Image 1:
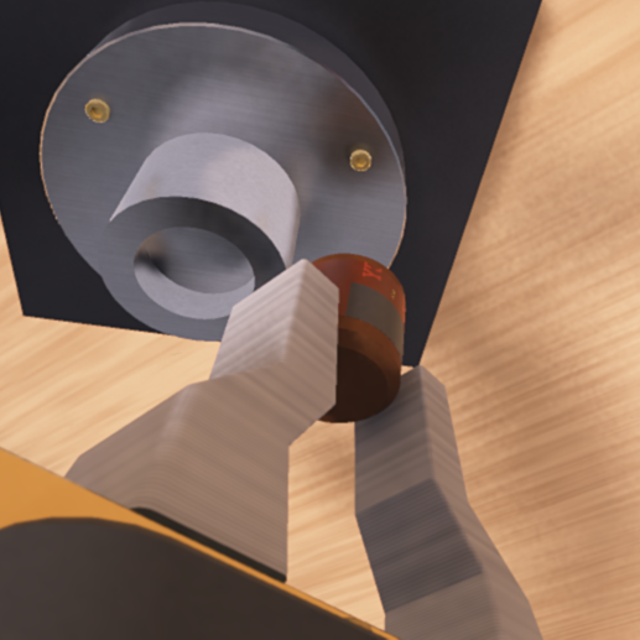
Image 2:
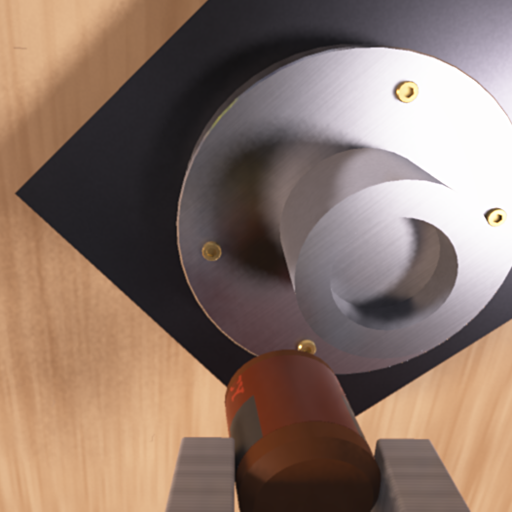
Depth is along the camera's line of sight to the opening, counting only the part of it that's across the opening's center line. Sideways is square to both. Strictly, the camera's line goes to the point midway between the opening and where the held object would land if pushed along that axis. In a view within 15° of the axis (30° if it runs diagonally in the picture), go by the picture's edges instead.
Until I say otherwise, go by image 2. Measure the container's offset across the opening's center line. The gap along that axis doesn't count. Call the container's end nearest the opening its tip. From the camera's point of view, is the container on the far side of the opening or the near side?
The far side
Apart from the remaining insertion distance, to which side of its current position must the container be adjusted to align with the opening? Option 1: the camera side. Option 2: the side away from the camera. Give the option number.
1
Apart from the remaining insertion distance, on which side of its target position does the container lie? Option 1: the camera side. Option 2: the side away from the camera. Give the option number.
2
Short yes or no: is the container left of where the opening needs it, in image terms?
Yes
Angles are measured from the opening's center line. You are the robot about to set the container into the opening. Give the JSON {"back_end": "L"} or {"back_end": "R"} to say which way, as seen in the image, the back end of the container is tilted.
{"back_end": "R"}
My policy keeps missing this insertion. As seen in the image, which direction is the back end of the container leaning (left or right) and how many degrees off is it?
Right, 5 degrees
